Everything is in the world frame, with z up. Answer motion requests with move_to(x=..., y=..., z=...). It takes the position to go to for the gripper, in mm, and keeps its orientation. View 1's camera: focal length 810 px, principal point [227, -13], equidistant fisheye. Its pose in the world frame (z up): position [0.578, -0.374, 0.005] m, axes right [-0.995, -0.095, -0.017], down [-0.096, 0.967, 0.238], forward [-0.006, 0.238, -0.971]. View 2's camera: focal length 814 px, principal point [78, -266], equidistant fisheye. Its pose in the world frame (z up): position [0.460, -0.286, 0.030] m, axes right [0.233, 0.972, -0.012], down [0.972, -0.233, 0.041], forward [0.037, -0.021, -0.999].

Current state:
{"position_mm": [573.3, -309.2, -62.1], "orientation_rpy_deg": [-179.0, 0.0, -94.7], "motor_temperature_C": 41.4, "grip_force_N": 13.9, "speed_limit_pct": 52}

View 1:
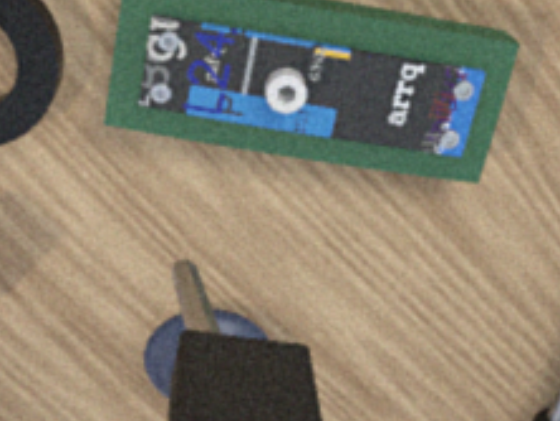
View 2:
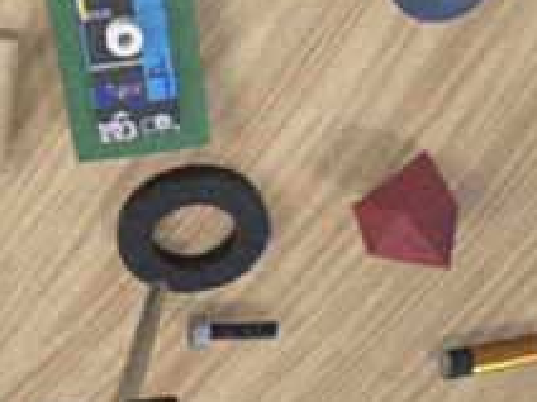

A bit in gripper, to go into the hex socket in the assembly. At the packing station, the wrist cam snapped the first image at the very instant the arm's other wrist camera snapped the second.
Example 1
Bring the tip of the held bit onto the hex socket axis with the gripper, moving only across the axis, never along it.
move_to(x=552.1, y=-308.1, z=-62.1)
